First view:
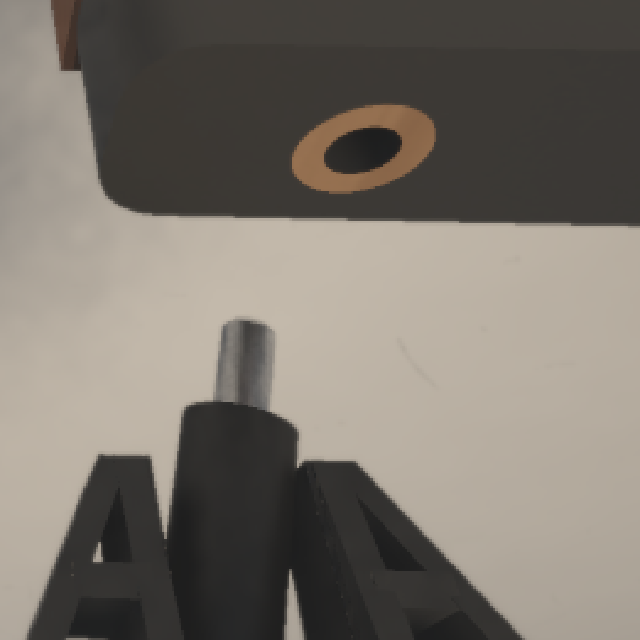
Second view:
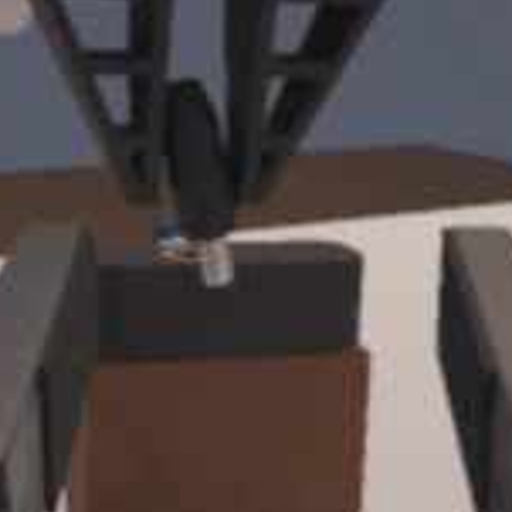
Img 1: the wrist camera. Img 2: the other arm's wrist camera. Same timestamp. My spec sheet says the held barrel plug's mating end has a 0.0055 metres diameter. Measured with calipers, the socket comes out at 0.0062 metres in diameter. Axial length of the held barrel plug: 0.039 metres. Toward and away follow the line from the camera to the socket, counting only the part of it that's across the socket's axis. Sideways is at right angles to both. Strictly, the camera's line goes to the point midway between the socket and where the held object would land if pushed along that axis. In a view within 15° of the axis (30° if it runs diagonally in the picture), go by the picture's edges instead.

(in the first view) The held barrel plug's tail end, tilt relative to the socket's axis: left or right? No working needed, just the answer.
Left
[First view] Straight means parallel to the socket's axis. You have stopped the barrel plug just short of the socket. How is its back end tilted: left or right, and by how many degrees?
Left, 17.9°
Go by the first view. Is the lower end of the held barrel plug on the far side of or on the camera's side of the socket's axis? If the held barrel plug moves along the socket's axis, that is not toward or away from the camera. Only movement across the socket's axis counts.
Far side
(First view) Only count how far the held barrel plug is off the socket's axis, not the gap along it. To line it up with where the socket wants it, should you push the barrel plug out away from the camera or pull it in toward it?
Pull in
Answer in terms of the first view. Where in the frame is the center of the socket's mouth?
(362, 150)
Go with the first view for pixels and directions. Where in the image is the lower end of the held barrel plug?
(249, 325)
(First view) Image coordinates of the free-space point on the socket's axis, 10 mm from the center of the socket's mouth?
(402, 247)
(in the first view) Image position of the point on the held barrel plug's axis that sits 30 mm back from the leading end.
(218, 624)
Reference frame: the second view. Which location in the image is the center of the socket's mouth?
(187, 254)
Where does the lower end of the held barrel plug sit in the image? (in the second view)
(219, 282)
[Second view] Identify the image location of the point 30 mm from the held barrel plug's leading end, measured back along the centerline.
(190, 134)
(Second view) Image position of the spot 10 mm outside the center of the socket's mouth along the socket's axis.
(189, 206)
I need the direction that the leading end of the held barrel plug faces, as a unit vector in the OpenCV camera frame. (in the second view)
[0.17, 0.89, 0.42]
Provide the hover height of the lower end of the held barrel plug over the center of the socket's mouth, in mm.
1 mm
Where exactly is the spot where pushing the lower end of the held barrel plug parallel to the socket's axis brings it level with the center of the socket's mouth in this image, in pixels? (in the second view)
(219, 285)
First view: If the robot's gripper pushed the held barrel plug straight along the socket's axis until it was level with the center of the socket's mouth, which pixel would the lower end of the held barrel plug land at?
(247, 319)
